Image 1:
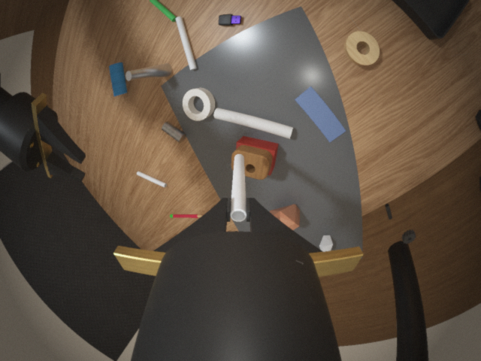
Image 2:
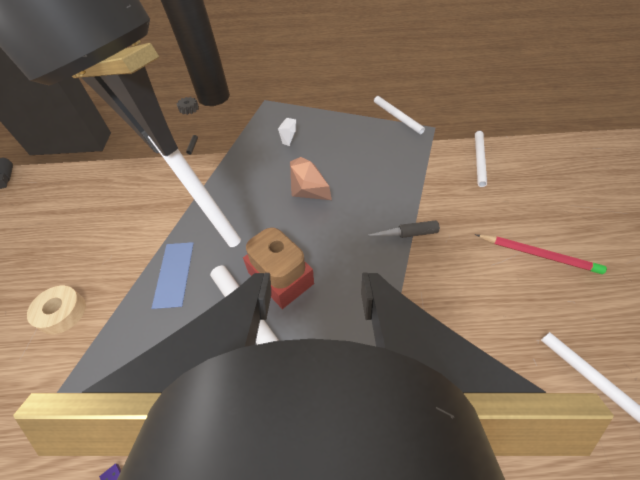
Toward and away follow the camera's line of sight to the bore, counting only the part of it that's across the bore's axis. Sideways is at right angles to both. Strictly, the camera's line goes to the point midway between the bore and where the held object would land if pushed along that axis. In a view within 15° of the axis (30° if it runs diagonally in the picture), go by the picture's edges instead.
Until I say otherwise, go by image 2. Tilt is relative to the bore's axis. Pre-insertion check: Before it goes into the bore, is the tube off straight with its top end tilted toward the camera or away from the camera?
Its top end is tilted 16° away from the camera.
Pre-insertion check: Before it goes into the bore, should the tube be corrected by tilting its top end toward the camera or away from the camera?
Its top end should be tilted 16° toward the camera.
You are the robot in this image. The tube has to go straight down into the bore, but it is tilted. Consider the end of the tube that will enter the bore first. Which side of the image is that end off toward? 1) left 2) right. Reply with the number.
2
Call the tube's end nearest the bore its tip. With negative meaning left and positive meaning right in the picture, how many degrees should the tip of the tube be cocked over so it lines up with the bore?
-14°
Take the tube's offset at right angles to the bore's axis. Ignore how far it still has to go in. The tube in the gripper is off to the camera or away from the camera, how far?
To the camera, 15.8 mm.
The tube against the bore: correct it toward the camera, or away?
away
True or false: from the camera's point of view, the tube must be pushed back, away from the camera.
True
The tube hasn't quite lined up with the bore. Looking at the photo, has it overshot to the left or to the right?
It has overshot to the left.
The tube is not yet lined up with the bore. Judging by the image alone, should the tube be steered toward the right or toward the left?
Toward the right
